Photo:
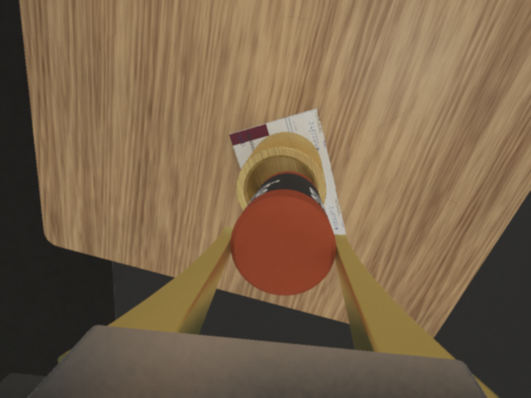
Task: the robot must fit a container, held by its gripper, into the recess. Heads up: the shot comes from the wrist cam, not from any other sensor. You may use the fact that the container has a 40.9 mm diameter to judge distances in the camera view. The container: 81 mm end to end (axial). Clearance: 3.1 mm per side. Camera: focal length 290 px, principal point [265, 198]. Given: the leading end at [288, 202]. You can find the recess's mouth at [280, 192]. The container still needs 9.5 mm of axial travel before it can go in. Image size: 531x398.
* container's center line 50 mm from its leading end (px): [285, 225]
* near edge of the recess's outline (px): [285, 158]
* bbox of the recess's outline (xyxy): [246, 158, 315, 222]
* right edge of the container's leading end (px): [316, 206]
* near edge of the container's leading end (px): [292, 174]
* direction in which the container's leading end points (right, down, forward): [0.10, -0.21, 0.97]
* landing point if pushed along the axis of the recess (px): [288, 196]
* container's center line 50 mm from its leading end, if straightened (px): [282, 242]

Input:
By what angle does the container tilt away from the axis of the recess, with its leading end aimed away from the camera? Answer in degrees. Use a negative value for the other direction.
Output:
10

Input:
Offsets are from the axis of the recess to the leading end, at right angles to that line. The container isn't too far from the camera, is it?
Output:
Yes, it is.

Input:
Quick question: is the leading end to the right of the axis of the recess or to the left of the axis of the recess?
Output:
right
